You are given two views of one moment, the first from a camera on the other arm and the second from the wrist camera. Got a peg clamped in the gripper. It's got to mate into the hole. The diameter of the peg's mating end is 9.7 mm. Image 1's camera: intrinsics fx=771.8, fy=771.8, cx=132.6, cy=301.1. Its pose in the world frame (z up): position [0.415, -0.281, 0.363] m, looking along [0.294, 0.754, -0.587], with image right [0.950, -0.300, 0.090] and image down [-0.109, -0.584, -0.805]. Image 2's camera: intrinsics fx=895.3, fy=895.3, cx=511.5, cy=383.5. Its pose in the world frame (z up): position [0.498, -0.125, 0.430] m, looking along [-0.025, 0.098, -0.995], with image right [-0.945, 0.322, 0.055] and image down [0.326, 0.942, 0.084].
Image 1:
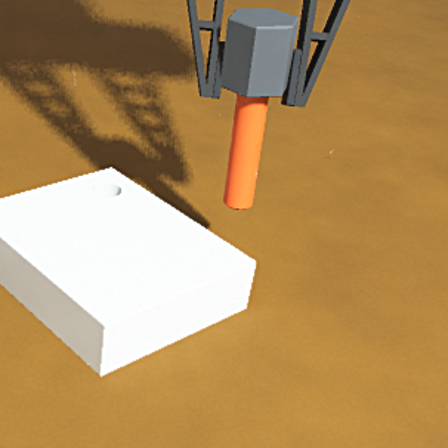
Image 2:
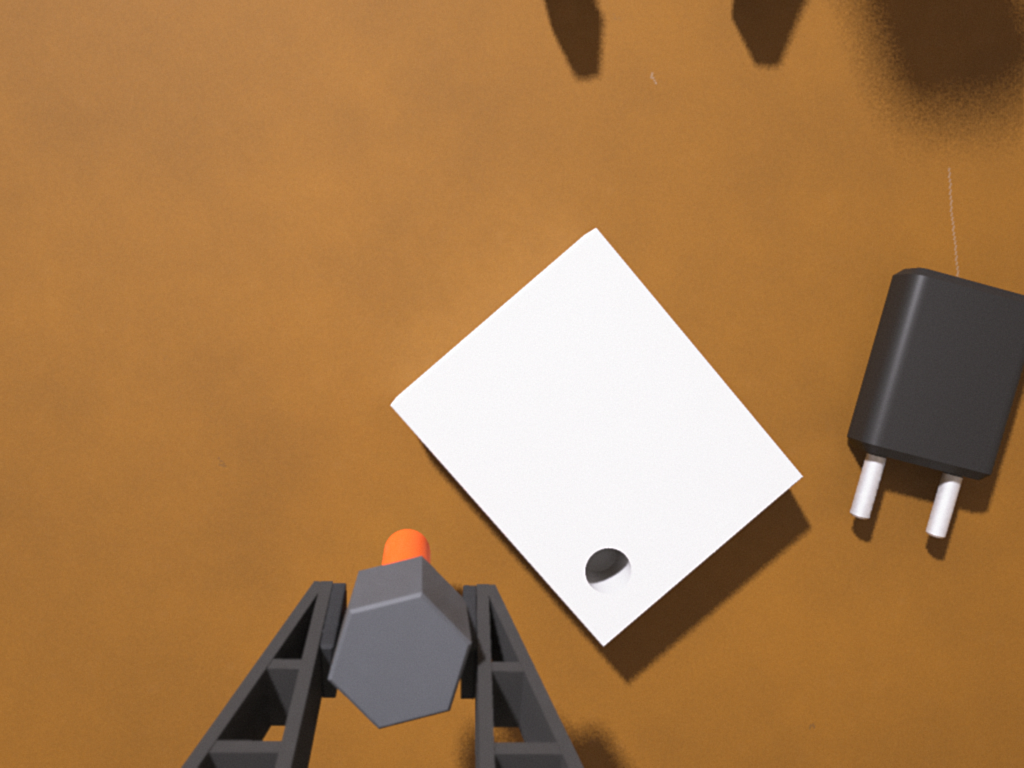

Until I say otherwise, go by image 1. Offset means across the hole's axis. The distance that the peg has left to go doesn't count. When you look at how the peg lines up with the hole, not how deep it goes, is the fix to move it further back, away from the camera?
Yes
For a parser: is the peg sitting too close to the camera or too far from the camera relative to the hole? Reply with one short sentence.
It is too close to the camera.
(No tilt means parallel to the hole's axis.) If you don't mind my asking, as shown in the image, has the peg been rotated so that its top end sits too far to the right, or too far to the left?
Its top end sits 2° too far to the left.
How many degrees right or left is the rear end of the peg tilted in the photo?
2° left.
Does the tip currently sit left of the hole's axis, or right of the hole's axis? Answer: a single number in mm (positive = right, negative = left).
43.8
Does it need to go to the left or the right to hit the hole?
left
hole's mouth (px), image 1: [106, 189]
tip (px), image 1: [237, 203]
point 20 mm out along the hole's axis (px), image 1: [111, 134]
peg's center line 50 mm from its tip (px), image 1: [258, 52]
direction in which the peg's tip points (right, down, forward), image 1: [-0.05, 0.81, 0.59]
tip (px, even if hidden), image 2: [407, 550]
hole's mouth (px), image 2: [608, 570]
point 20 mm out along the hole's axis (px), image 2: [624, 600]
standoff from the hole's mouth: 2.3 mm
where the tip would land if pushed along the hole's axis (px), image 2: [408, 547]
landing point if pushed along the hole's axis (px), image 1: [236, 209]
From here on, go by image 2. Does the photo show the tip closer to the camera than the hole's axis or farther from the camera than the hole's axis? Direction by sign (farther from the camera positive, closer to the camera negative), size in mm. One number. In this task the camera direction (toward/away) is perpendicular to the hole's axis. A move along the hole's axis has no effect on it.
-13.4
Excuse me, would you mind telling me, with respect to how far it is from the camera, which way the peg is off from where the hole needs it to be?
Too near the camera
